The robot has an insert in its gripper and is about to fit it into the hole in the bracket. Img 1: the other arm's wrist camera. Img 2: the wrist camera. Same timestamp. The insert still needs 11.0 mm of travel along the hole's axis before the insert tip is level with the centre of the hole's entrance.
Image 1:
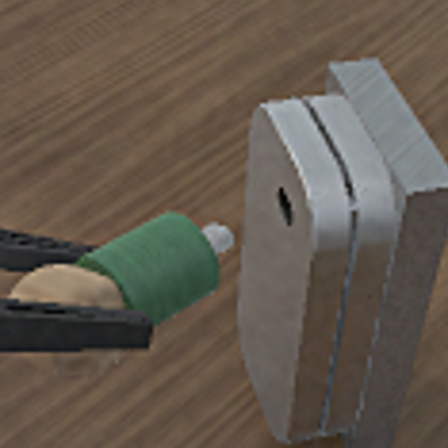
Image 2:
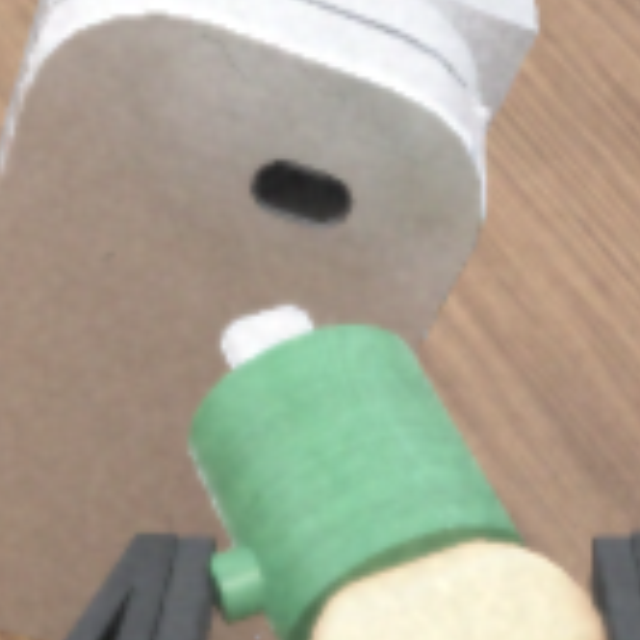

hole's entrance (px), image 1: [285, 206]
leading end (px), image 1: [222, 234]
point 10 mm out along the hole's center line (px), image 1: [229, 215]
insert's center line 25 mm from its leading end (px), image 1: [108, 298]
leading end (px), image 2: [263, 330]
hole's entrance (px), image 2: [301, 195]
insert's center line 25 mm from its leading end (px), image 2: [404, 599]
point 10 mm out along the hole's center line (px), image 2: [295, 275]
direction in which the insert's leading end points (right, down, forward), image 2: [-0.40, -0.74, 0.54]
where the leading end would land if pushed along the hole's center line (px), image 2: [271, 241]
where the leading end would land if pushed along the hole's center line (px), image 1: [281, 225]
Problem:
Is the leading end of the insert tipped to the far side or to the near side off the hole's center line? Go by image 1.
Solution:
far side
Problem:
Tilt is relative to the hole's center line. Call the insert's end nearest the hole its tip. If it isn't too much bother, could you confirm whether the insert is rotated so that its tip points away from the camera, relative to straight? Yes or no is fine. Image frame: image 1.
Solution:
Yes
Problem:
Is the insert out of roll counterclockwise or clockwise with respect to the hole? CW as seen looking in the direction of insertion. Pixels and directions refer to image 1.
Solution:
counterclockwise
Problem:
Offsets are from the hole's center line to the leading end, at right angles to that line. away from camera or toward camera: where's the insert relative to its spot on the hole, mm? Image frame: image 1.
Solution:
away from camera, 4 mm
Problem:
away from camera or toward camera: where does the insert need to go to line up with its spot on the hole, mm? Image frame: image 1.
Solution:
toward camera, 4 mm
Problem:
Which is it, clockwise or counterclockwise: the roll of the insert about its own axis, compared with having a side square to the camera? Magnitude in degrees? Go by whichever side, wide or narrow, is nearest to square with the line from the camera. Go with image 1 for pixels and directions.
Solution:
Hard to tell from this view: probably between 67° clockwise and 20° clockwise. I'd look again from closer, or from another side.
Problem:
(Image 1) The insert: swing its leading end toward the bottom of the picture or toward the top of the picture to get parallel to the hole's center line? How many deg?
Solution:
down, 17°
